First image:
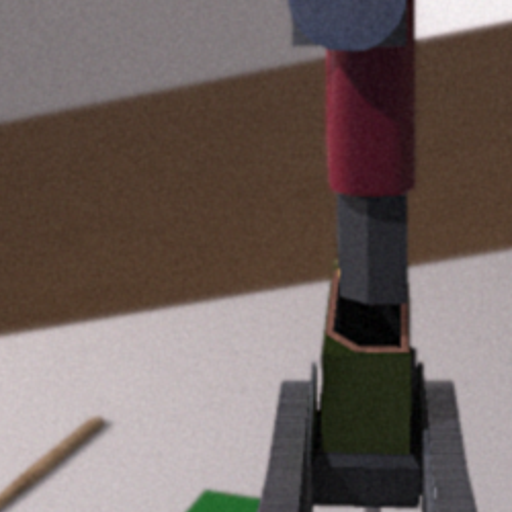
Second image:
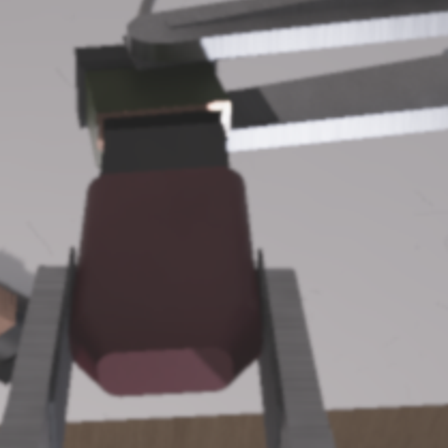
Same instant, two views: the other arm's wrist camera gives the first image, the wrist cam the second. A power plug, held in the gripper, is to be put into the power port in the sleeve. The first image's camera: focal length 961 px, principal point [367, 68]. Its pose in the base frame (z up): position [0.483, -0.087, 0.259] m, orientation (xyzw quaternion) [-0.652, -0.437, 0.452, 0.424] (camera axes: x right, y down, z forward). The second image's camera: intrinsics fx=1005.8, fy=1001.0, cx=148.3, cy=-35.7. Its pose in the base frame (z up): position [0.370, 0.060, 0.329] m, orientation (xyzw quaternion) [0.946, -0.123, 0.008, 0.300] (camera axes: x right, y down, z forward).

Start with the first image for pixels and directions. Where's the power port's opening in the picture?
[368, 301]

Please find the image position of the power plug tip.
[369, 276]

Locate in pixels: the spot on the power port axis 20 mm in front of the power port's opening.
[369, 177]

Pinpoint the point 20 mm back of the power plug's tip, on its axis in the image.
[368, 142]

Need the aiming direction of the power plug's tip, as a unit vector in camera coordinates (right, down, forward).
[0.01, 0.99, 0.14]

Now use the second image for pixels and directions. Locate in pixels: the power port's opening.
[163, 135]

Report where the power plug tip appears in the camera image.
[166, 146]

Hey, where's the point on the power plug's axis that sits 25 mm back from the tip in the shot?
[166, 232]

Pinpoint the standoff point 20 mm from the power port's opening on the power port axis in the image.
[184, 196]

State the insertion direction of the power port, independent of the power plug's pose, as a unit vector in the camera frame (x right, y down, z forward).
[-0.16, -0.36, 0.92]

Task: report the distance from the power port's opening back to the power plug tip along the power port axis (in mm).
4.2

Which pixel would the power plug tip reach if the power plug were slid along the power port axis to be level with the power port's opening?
[163, 135]

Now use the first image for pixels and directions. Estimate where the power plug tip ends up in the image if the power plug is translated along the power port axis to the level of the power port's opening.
[369, 301]

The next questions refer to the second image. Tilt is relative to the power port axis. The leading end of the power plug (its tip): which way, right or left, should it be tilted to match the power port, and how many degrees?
Left, 10°

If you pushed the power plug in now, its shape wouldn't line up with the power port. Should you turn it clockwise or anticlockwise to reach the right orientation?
Turn it clockwise.

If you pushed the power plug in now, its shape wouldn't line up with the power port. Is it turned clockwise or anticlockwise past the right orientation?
It's turned anticlockwise past it.

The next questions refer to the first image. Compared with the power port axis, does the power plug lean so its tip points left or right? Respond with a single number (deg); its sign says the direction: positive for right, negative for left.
1

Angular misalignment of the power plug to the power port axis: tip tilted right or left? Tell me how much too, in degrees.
1° right
